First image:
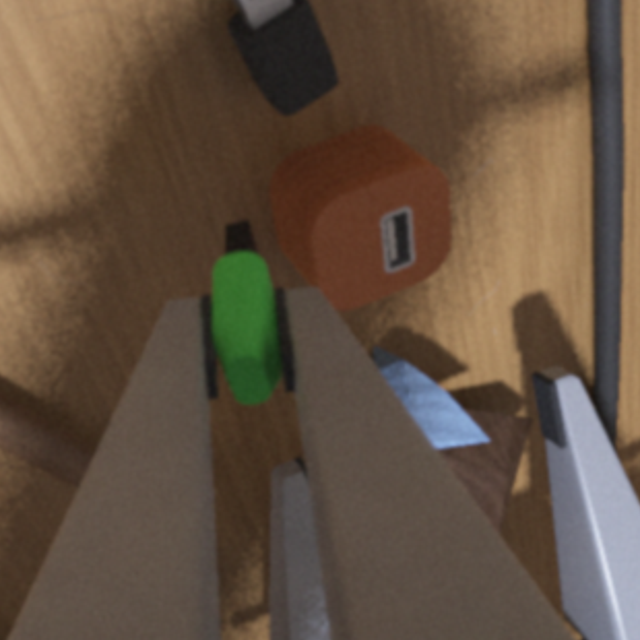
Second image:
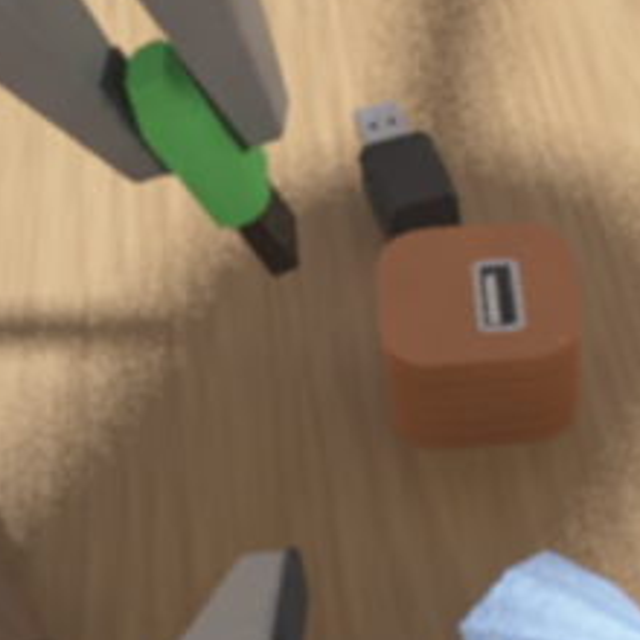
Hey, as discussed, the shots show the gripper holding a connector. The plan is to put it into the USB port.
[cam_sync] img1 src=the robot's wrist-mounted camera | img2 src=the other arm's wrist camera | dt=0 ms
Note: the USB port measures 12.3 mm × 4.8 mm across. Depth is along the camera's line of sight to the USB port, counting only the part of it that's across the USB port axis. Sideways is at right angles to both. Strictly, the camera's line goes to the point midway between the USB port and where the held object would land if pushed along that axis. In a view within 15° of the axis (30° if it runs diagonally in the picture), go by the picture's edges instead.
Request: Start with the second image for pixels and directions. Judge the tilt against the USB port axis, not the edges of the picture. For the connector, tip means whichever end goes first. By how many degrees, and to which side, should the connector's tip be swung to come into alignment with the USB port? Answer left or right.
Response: 21 degrees, left

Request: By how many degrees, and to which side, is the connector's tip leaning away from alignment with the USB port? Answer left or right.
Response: 21 degrees, right

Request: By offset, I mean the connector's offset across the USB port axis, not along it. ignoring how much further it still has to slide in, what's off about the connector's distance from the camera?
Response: it's too far

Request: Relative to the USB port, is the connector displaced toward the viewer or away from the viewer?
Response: Away from the viewer

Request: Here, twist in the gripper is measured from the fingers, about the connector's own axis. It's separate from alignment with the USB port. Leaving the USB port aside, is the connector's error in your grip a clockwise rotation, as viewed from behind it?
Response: No

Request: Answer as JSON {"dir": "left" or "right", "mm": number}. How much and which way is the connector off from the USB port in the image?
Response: {"dir": "left", "mm": 30.3}

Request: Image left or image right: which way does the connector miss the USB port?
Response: Image left
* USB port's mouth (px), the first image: [398, 240]
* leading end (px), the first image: [244, 248]
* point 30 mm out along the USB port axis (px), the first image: [488, 326]
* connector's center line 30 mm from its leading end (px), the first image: [247, 358]
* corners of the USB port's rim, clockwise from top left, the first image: [384, 218], [406, 210], [410, 260], [389, 269]
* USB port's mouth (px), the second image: [498, 294]
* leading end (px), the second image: [285, 247]
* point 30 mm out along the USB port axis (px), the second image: [493, 127]
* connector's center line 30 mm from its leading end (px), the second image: [169, 94]
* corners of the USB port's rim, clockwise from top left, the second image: [478, 266], [510, 263], [518, 324], [485, 327]
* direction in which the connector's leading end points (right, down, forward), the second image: [0.40, 0.52, 0.76]
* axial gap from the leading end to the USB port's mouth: 1.1 mm
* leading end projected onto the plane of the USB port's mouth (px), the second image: [286, 252]
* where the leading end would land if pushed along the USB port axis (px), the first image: [242, 245]

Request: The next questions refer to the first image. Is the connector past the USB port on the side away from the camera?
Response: No

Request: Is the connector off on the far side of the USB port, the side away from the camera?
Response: No
